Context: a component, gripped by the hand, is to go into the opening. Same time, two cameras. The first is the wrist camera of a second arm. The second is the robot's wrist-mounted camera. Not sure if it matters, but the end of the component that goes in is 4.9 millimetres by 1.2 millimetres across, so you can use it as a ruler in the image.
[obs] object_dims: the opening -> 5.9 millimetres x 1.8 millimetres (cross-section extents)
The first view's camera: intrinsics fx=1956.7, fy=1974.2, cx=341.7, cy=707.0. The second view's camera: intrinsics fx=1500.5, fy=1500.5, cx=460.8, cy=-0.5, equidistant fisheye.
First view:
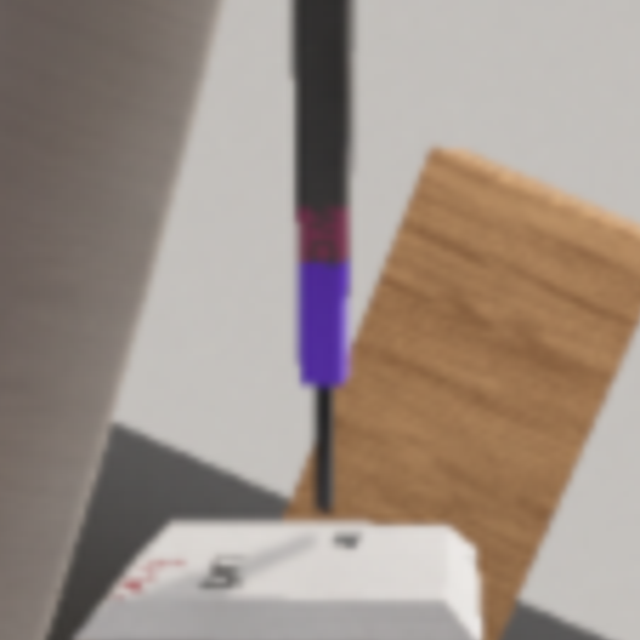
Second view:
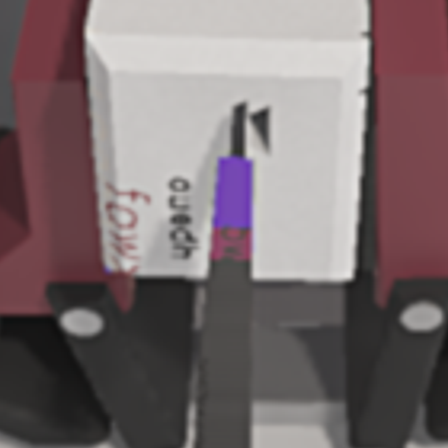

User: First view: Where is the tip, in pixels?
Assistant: [323, 507]

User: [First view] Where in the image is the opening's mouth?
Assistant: [345, 540]

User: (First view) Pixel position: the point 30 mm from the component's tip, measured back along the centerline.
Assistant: [324, 49]

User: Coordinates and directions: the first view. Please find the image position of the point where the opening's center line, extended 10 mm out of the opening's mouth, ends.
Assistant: [346, 391]

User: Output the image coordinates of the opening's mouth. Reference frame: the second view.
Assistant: [259, 130]

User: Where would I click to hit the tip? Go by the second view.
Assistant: [239, 120]

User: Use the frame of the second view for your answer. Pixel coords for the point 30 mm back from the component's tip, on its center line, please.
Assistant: [226, 403]

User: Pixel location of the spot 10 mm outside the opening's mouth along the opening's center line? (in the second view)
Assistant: [256, 212]

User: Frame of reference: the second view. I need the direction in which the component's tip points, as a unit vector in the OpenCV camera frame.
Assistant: [-0.08, -0.60, 0.80]

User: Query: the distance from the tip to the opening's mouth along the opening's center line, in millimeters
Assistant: 1.7 mm

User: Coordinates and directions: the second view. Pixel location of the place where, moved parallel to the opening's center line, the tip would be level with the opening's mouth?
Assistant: [240, 106]

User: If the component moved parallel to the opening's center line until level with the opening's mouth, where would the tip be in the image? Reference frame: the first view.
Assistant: [323, 532]

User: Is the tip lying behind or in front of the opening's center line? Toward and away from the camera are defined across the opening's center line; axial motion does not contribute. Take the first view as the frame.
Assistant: Behind
